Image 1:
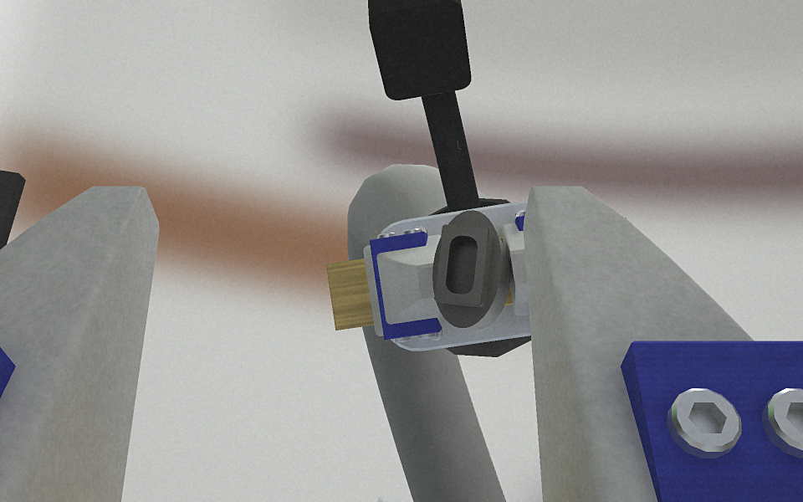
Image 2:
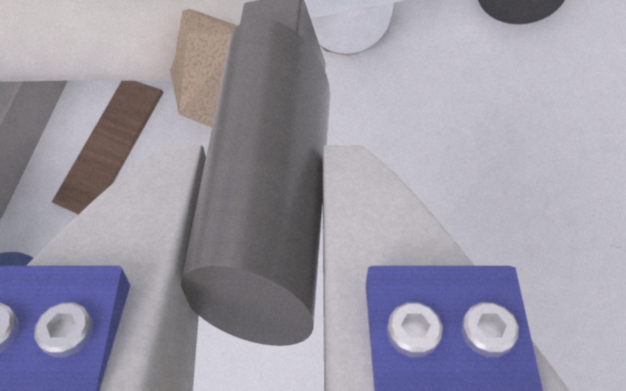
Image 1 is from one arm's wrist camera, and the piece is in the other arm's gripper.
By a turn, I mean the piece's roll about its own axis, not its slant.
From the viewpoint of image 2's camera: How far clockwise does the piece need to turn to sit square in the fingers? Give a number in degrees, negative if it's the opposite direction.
15
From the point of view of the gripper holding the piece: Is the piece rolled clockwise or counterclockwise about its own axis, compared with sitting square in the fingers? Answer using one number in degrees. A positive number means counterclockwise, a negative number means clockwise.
15
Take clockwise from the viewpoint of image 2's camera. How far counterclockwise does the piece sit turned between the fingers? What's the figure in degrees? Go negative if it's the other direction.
15
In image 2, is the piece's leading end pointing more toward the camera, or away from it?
away
